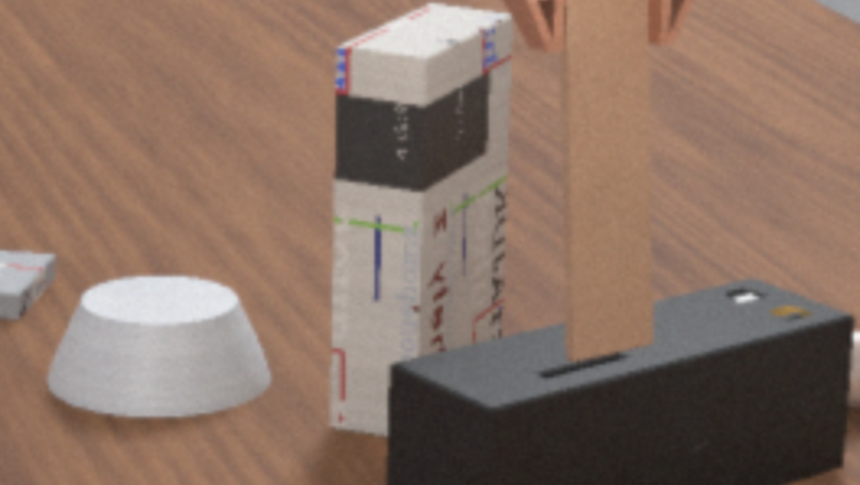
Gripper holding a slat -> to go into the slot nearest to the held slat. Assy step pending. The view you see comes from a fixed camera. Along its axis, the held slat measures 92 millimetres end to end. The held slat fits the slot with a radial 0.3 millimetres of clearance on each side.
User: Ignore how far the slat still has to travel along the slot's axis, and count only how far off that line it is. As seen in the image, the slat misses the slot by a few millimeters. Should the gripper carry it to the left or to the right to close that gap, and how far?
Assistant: To the left, 6 mm
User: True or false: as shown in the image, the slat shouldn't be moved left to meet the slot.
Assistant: False
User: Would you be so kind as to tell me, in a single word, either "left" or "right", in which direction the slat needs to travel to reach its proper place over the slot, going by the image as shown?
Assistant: left
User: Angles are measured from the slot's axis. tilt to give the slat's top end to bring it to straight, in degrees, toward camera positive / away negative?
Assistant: +7°
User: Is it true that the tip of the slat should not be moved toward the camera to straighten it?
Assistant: Yes
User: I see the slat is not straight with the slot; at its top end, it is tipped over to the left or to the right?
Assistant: It is tipped to the left.
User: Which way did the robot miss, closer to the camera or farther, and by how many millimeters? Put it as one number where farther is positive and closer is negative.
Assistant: -19 mm
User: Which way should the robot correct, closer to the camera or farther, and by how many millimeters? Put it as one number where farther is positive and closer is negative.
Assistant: +19 mm
